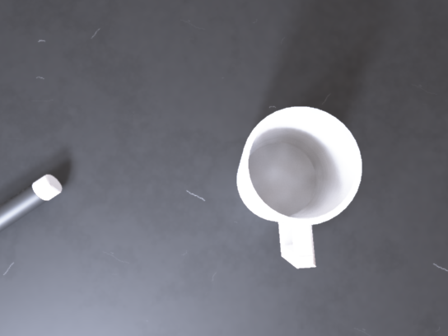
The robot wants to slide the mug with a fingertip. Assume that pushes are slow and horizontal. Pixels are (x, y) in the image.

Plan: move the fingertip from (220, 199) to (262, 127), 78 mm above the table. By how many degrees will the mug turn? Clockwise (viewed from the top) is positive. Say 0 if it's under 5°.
42
